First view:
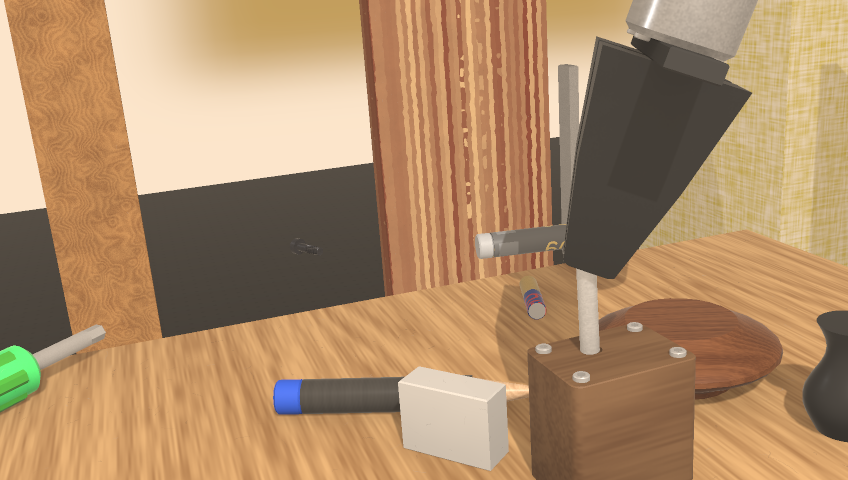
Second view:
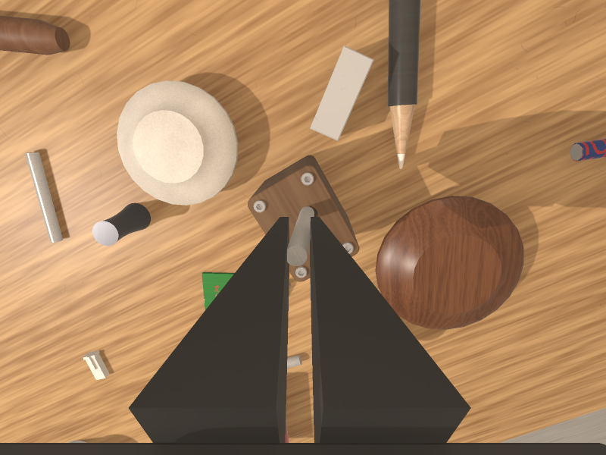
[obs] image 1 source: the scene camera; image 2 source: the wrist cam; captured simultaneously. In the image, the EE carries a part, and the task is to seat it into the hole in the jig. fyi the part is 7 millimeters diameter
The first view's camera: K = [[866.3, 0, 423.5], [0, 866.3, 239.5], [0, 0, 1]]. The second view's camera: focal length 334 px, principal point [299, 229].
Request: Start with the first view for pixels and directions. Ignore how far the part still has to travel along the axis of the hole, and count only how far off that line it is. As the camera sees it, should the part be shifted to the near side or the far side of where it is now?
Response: the far side
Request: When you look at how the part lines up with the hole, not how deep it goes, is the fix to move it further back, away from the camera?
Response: Yes
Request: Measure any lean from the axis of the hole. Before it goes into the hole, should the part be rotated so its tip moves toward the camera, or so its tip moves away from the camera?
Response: It should be rotated so its tip moves toward the camera.
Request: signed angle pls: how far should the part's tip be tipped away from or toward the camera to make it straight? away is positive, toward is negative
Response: -2.6°
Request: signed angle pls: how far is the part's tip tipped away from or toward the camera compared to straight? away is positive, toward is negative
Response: +2.6°
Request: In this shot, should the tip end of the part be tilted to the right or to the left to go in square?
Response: It should be tilted to the left.
